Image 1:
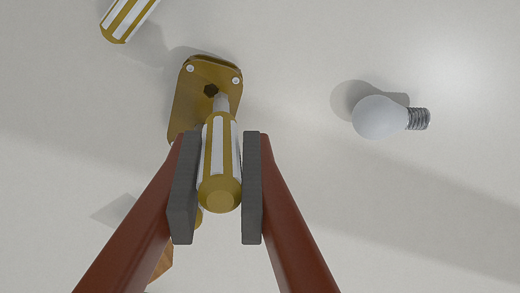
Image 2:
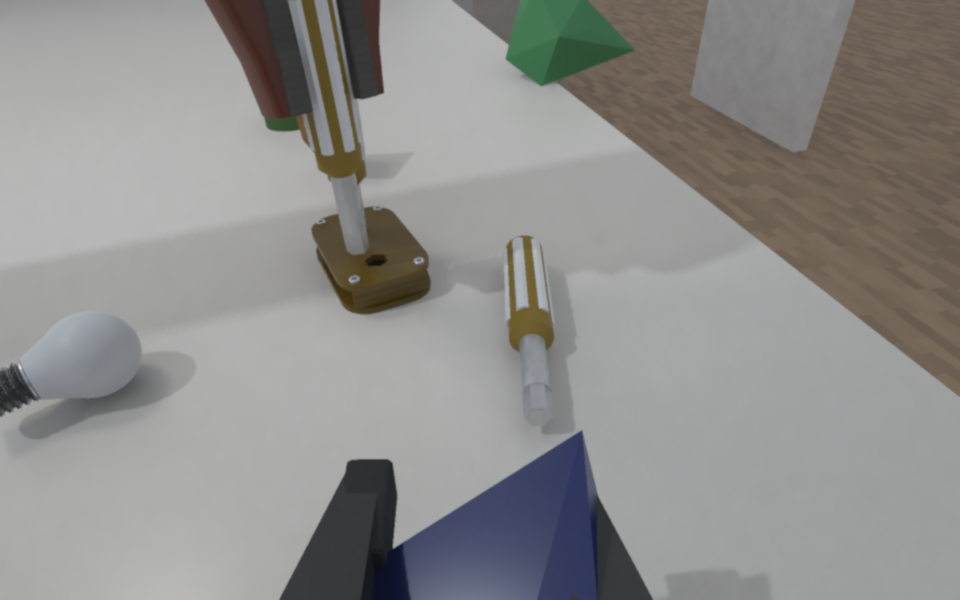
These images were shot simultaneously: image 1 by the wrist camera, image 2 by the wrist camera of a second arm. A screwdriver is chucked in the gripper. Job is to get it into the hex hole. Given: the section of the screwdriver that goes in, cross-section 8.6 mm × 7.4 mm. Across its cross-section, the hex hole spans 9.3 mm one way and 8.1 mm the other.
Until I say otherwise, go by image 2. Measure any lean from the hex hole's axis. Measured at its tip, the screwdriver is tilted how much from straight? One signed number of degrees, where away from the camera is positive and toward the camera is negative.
+2°
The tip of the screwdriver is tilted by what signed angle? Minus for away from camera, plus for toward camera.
-2°
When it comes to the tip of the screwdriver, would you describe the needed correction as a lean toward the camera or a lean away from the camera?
Toward
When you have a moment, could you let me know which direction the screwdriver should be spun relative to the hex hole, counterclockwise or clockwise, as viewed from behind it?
Clockwise
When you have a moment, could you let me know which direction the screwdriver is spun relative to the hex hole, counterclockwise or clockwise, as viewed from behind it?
Counterclockwise
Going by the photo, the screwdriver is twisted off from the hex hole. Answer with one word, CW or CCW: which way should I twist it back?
CW
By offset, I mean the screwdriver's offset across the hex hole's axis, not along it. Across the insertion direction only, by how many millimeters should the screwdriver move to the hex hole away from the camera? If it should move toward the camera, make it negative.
+1.3 mm
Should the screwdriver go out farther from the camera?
Yes
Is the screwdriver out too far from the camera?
No
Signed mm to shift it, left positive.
-6.1 mm
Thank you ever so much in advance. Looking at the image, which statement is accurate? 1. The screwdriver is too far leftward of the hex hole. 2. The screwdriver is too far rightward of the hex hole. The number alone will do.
1
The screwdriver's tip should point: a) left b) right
a
